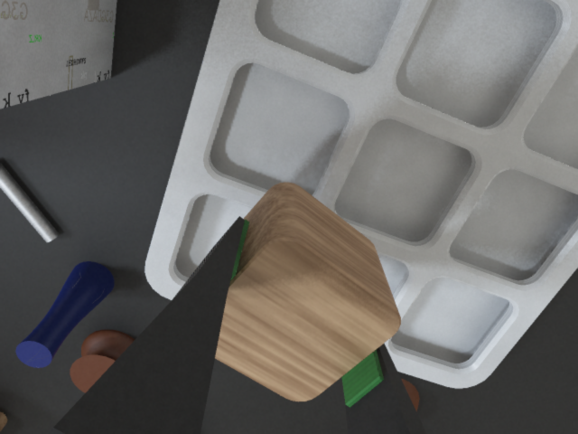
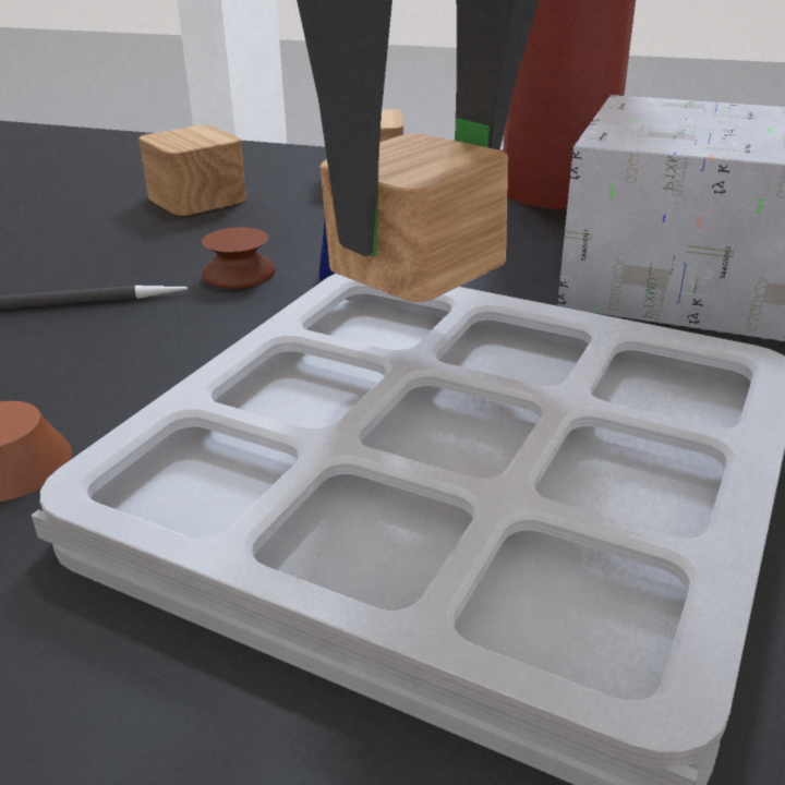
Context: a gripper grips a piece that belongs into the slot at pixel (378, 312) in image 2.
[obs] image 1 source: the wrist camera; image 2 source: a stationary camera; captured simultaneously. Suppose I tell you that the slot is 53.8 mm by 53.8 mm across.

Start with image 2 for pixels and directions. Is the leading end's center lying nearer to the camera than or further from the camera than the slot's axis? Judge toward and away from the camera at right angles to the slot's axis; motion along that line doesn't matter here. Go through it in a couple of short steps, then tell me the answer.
Image 2: leading end at (417,264), slot at (378,312)
Image 1: leading end at (292,258), slot at (232,254)
Let g be the gap along the axis, d the offset away from image 2's camera, and s the offset to the right in image 2
s ≈ 16.4 mm
In image 2 it looks 18.1 mm out along the axis: 0.9 g + 0.44 d - 0.01 s = 18.1
In image 1 it looks 23.8 mm across the axis (right is positive): -0.93 d - 0.37 s = 23.8
Solving: g = 36.0 mm, d = -32.1 mm
Answer: nearer
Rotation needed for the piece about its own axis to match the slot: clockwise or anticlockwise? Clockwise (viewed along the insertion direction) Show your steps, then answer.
Across its leading end, its midline runs from (372,248) to (468,282)
Matched to the slot, that would run from (359,255) to (479,274)
So it's rolled about 18° clockwise
Answer: anticlockwise
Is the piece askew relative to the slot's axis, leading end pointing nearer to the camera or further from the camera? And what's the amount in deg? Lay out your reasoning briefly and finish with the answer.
If it were straight, the piece would be seen about 67° from end-on
It's seen about 67° from end-on
Its back end leans 67 - 67 = 0°
Answer: 0 degrees
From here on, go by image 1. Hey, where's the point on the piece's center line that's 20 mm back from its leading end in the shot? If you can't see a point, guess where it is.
(292,288)
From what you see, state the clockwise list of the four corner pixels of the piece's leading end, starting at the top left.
(283,175), (382,250), (299,326), (204,265)
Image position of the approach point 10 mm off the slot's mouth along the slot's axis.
(230,264)
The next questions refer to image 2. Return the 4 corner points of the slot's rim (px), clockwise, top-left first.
(294,324), (355,278), (458,300), (405,351)
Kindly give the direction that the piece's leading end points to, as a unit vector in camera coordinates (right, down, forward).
[0.05, 0.85, 0.53]
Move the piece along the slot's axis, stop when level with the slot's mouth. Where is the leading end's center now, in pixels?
(417,346)
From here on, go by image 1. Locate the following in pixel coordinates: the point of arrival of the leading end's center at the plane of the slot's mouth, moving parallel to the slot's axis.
(292,220)
